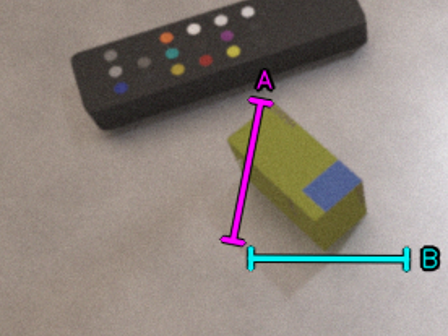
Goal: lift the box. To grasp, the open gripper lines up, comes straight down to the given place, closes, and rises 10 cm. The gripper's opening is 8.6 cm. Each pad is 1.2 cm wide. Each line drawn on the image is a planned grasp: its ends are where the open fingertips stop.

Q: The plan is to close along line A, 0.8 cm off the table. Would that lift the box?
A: No
